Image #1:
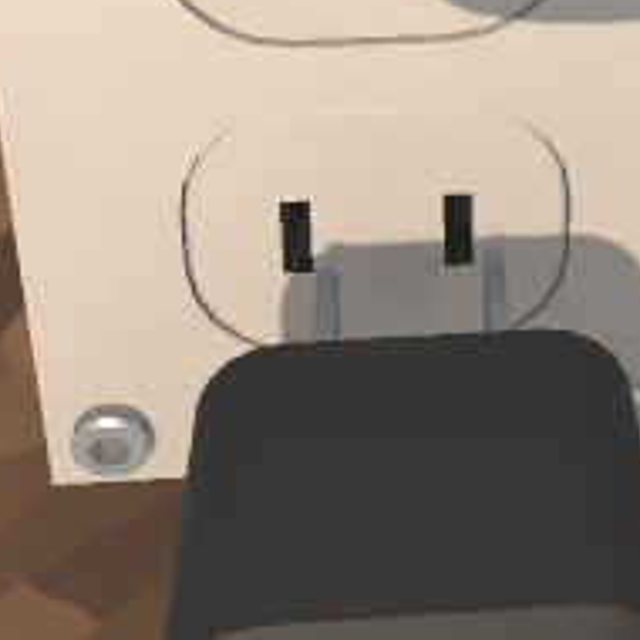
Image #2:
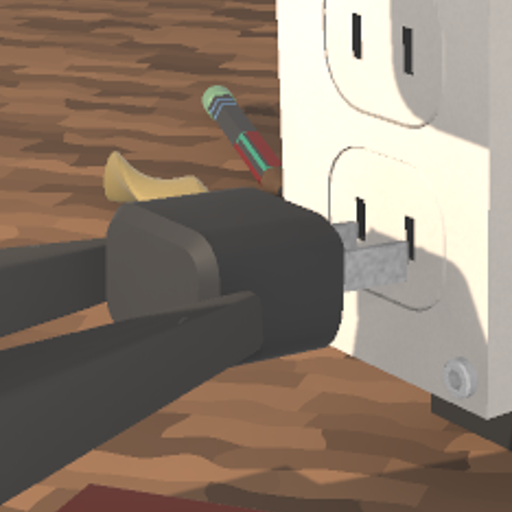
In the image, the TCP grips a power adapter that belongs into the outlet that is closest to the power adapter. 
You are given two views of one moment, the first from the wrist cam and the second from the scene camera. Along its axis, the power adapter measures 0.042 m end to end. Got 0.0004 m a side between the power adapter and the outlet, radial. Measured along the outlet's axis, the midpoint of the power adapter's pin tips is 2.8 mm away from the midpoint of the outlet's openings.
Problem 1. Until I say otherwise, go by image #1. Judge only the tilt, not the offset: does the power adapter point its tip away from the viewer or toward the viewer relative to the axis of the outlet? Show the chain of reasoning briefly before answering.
Tip at (410, 281)
30 mm back along its center line: (421, 605)
If it were straight, that would be at (420, 634)
The difference has a component of 27.3 px toward the viewer
At about 11.49 px/mm, that's 27.3 / 11.49 = 2.4 mm
Its tail end leans asin(2.4 / 30) = 5° that way, so its tip points away from the viewer
So: Away
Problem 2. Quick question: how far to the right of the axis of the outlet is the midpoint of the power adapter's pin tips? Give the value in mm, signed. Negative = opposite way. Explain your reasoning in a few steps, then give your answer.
Tip at (410, 281), outlet at (377, 233)
Gap along the axis ≈ 2.8 mm
Pushed straight in, it lands at (410, 255)
Its miss has a component of 32.1 px to the right
Scale that way ≈ 12.71 px/mm
Offset = 32.1 / 12.71 = 2.5 mm
So: +2.5
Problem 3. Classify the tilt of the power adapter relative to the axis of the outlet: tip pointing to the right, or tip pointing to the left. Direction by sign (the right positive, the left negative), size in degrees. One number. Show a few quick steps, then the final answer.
Tip at (410, 281)
30 mm back along its center line: (421, 605)
If it were straight, that would be at (420, 634)
The difference has a component of 1.5 px to the right
At about 16.61 px/mm, that's 1.5 / 16.61 = 0.1 mm
Its tail end leans asin(0.1 / 30) = 0° that way
So: 0
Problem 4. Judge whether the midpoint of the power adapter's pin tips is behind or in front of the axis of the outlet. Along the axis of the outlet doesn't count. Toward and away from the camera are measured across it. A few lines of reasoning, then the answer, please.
Image #1: tip at (410, 281), outlet at (377, 233)
Image #2: tip at (381, 250), outlet at (385, 228)
Let g be the gap along the axis, d the offset away from image #1's camera, and s the offset to the right in image #1
s ≈ 2.5 mm
In image #1 it looks 3.6 mm out along the axis: 0.66 g + 0.75 d - 0.01 s = 3.6
In image #2 it looks 3.1 mm across the axis (down is positive): 0.92 d + 0.4 s = 3.1
Solving: g = 2.9 mm, d = 2.3 mm
So: Behind
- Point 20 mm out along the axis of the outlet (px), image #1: (377, 438)
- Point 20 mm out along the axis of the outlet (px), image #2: (282, 254)
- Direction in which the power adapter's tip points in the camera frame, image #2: [0.73, -0.18, 0.66]
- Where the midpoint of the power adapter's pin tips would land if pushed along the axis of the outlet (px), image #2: (394, 246)
